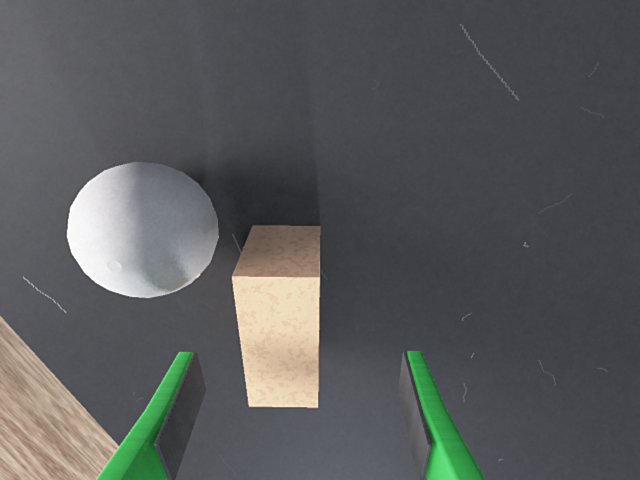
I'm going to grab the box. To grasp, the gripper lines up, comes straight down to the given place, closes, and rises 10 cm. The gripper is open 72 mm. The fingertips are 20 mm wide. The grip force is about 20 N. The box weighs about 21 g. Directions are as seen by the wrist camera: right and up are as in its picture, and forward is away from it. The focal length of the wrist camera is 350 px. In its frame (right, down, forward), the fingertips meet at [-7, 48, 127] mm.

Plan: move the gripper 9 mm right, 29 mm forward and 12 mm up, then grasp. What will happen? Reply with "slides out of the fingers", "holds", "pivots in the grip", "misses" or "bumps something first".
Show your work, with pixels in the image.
Open fingertips: [244, 319] and [405, 318]
Their height above the table: 20 mm
Way in: clear.
The fingers overlap it by 21 mm from their tips.
Width at the pads: 29 mm
Once gripped, the pads press on it head-on.
Weight: about 21 g
Center of mass: [285, 315], 3 mm horizontally from the middle of where it's gripped
The pads can hold that.
Answer: holds
